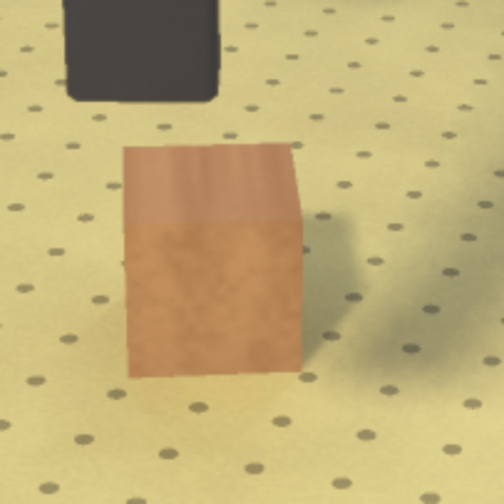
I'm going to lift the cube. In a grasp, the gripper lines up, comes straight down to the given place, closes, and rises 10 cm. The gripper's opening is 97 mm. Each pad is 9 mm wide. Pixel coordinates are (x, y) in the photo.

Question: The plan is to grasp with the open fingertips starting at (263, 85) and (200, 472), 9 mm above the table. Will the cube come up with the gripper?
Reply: Yes.
